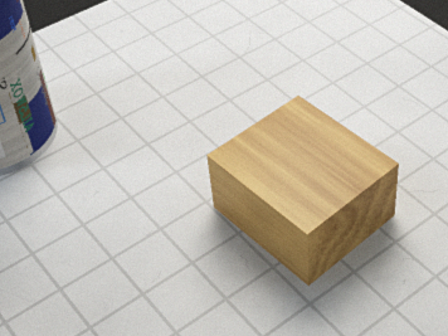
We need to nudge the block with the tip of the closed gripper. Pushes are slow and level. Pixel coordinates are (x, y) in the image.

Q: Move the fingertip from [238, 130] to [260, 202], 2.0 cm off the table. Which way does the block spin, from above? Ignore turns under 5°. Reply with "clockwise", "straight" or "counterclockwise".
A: counterclockwise
